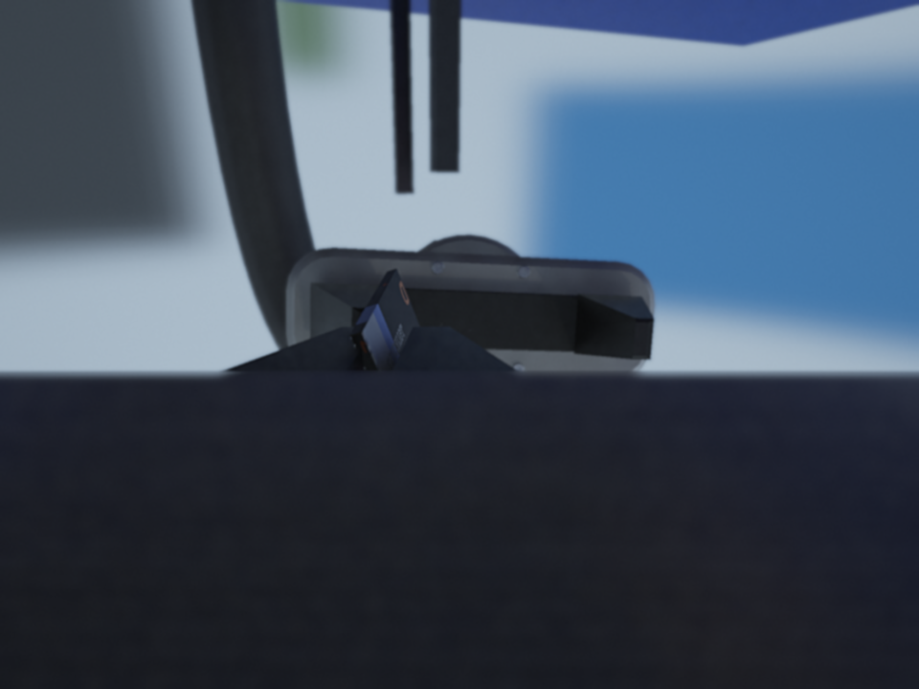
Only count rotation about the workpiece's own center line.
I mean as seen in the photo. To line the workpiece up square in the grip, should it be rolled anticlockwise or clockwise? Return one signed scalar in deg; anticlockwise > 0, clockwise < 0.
-18

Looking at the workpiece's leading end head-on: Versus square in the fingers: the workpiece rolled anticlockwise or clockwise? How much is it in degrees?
Clockwise, 18 deg
